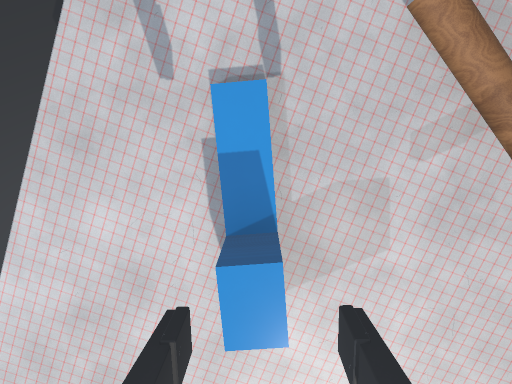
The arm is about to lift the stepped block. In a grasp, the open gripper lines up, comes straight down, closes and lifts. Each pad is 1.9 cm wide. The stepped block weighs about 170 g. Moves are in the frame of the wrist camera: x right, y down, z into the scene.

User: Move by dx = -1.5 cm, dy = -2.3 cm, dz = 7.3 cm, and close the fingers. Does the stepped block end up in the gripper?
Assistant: Yes

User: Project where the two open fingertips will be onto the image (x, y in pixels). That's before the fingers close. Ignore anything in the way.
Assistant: (191, 245) and (286, 244)

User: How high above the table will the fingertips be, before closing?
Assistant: 4.2 cm
